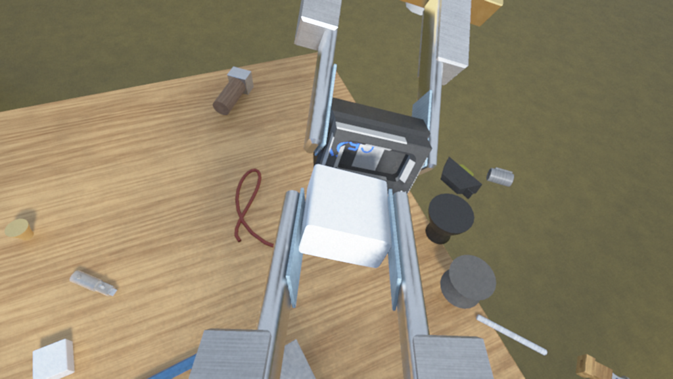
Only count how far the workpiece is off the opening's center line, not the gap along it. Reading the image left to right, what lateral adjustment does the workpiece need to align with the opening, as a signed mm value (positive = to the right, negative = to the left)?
+12.2 mm
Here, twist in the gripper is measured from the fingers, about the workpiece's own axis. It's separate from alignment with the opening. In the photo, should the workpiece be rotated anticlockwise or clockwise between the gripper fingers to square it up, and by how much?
It should be rotated 17° anticlockwise between the fingers.
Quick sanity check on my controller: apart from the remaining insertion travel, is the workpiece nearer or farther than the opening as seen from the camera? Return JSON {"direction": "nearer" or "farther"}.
{"direction": "nearer"}
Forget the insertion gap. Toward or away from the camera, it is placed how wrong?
Too much toward the camera
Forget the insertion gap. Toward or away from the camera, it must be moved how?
Away from the camera
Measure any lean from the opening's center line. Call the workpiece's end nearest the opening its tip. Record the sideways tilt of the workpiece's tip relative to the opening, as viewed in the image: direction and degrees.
Right, 7°
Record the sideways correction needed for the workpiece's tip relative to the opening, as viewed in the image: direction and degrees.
Left, 7°
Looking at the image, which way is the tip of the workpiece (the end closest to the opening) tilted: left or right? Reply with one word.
right
